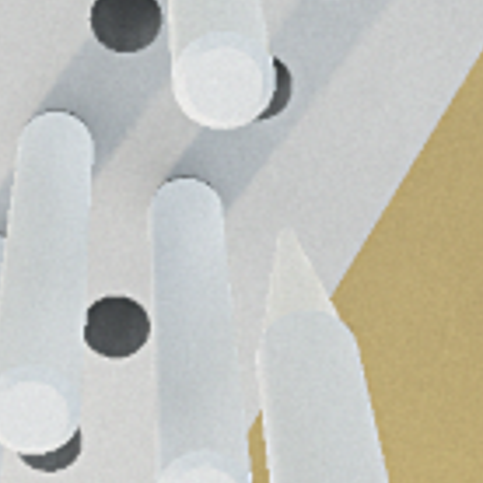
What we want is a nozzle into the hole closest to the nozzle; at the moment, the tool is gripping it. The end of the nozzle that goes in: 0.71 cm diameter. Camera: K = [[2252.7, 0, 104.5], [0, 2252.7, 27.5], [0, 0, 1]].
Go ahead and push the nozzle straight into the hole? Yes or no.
Yes. It's lined up and straight, so guide it straight in.
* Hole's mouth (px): (257, 86)
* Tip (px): (286, 235)
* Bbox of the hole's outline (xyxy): [221, 52, 292, 120]
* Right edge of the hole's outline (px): (292, 80)
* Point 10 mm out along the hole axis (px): (262, 117)
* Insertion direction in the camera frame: [0.01, -0.29, 0.96]
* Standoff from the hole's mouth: 41.9 mm
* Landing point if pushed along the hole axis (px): (259, 86)
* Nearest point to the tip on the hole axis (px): (283, 235)
